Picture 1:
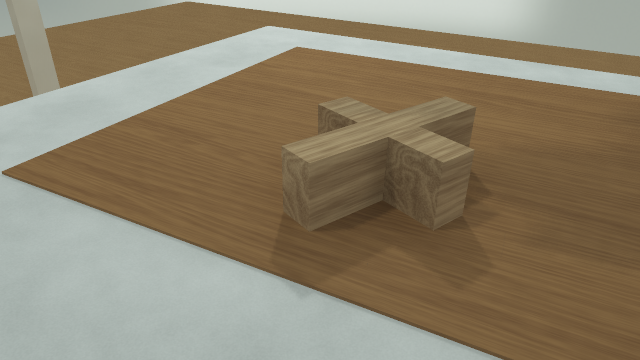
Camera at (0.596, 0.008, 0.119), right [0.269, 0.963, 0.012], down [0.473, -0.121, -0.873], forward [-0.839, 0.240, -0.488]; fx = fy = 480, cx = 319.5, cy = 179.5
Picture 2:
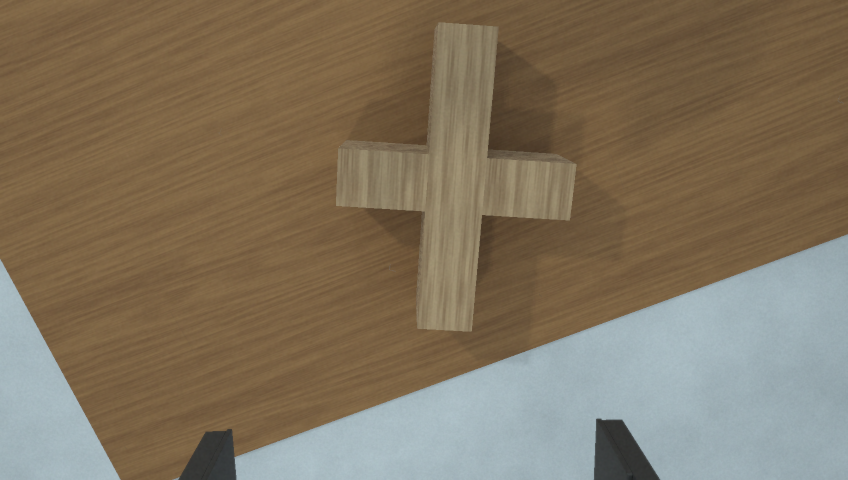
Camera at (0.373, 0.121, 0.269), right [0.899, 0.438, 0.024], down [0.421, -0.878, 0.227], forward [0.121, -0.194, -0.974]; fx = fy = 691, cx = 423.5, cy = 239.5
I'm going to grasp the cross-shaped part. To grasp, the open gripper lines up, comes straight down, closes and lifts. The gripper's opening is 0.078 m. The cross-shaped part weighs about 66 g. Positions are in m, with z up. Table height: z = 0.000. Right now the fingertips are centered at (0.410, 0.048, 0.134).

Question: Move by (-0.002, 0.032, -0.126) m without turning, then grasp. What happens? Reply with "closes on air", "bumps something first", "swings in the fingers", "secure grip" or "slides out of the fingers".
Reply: bumps something first

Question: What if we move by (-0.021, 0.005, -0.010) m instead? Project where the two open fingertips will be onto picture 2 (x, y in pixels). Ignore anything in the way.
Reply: (167, 389) and (511, 380)

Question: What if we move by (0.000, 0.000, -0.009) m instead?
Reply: (245, 448) and (584, 438)
